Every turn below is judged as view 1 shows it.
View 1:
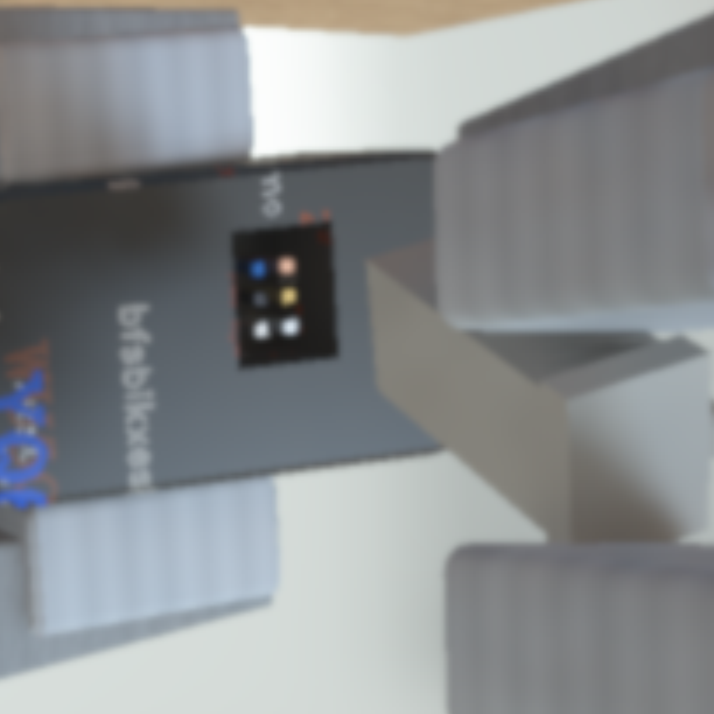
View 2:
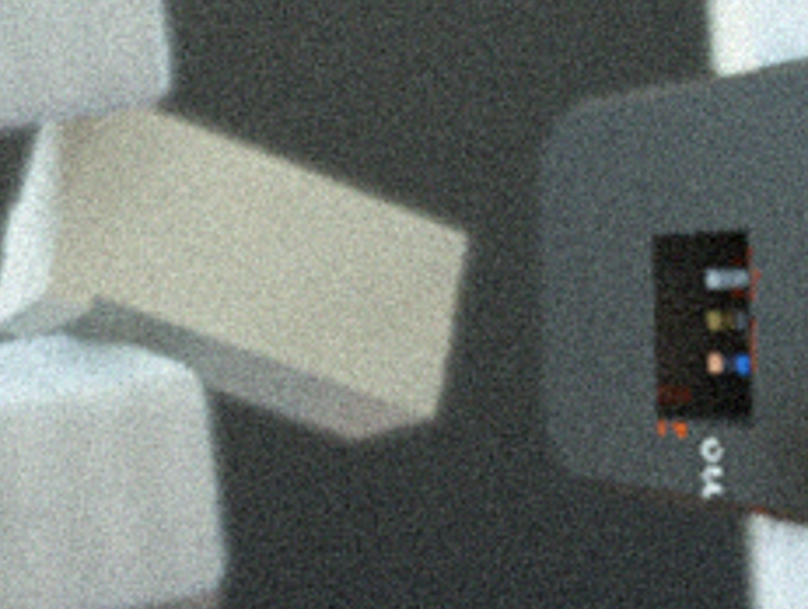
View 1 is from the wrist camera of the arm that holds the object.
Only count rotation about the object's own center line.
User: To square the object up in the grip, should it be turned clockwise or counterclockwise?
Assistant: clockwise

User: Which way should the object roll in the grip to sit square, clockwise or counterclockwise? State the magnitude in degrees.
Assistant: clockwise, 21°
